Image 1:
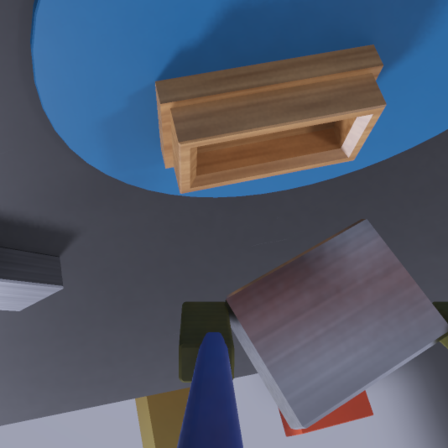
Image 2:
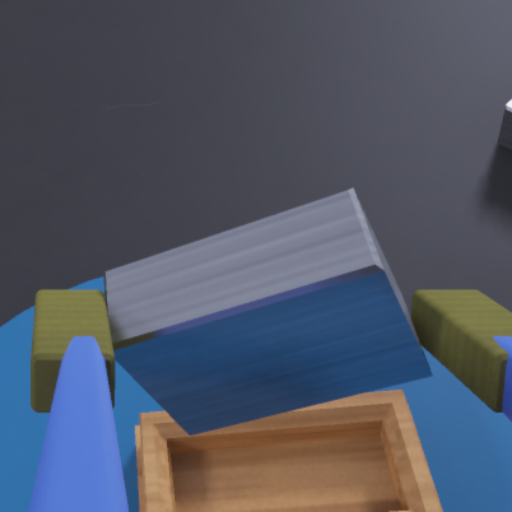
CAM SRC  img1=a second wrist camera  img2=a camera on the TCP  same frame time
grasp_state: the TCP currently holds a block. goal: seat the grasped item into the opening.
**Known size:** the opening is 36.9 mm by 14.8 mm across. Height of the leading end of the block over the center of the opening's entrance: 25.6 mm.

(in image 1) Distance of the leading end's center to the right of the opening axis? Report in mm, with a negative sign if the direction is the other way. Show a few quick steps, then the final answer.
Leading end at (291, 264), opening at (276, 153)
Gap along the axis ≈ 25.6 mm
Pushed straight in, it lands at (259, 163)
Its miss has a component of 19.3 px to the left
Scale that way ≈ 4.34 px/mm
Offset = 19.3 / 4.34 = 4.4 mm
So: -4.4
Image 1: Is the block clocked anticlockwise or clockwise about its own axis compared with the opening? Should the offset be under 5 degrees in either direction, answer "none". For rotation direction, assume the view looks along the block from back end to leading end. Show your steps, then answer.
Across its leading end, its midline runs from (225, 302) to (354, 228)
Matched to the opening, that would run from (225, 302) to (353, 229)
So it's rolled about 1° anticlockwise
So: none
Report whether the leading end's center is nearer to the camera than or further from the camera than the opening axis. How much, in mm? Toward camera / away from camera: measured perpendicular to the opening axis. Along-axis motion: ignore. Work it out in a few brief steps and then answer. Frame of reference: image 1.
Image 1: leading end at (291, 264), opening at (276, 153)
Image 2: leading end at (296, 369), opening at (279, 467)
Let g be the gap along the axis, d the offset away from image 1's camera, and s the offset to the right in image 1
s ≈ -4.5 mm
In image 1 it looks 23.7 mm out along the axis: 0.89 g + 0.46 d + 0.01 s = 23.7
In image 2 it looks 13.3 mm out along the axis: 0.39 g + 0.84 d - 0.37 s = 13.3
Solving: g = 25.7 mm, d = 1.9 mm
So: 1.9 mm further
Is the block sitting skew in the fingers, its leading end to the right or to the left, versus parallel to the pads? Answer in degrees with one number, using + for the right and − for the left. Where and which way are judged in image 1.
-30
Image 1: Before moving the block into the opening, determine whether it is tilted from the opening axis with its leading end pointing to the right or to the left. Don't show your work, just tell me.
Left
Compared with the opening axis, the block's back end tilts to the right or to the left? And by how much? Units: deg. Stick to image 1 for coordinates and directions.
16 degrees right
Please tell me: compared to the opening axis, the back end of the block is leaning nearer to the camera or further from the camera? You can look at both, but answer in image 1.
Further
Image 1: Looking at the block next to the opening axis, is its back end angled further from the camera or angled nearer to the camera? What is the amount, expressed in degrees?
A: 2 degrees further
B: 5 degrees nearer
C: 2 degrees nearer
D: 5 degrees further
D
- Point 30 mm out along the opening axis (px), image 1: (317, 275)
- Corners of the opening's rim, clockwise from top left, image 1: (199, 151), (361, 121), (343, 155), (198, 183)
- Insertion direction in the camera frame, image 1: [-0.22, -0.88, 0.41]
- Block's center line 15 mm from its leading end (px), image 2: (261, 318)
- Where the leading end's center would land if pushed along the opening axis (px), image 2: (298, 446)
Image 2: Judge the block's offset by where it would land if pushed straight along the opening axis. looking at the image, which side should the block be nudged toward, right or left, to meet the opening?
left
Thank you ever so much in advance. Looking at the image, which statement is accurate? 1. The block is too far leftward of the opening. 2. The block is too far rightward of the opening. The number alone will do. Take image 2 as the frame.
2
